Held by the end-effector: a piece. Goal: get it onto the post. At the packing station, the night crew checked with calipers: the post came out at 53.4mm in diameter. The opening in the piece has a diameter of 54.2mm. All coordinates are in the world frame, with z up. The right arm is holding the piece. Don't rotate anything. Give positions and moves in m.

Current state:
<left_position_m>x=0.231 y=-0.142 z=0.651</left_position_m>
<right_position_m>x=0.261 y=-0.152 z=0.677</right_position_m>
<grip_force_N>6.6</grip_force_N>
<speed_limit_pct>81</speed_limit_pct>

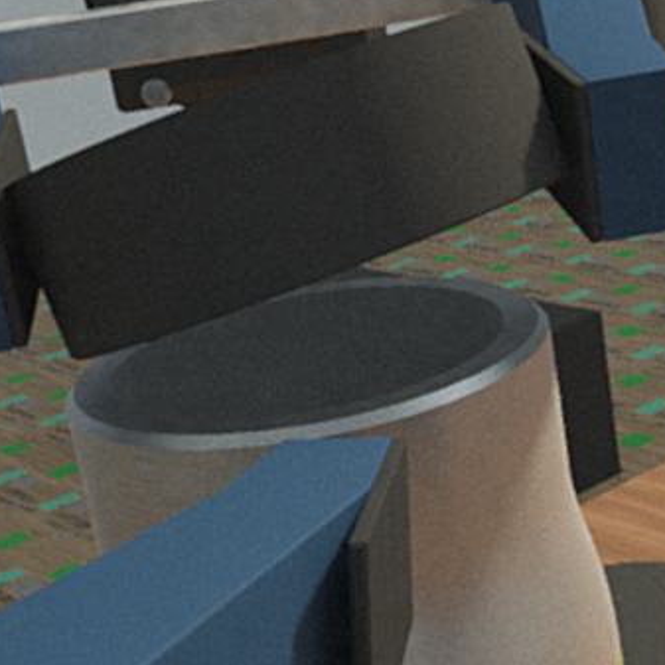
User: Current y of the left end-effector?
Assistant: -0.142 m
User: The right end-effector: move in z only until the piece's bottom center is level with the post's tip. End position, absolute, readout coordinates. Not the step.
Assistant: x=0.261 y=-0.152 z=0.668
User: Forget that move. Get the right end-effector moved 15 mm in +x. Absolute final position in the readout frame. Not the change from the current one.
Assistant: x=0.276 y=-0.152 z=0.677
